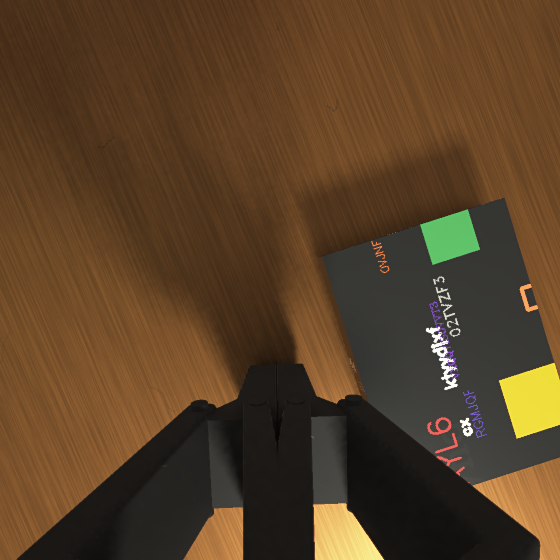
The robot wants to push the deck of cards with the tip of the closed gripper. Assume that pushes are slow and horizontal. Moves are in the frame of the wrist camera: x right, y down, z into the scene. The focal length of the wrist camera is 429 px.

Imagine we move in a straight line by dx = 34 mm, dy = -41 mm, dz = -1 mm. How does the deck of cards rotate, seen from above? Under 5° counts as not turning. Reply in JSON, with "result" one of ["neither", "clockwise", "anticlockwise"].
{"result": "clockwise"}
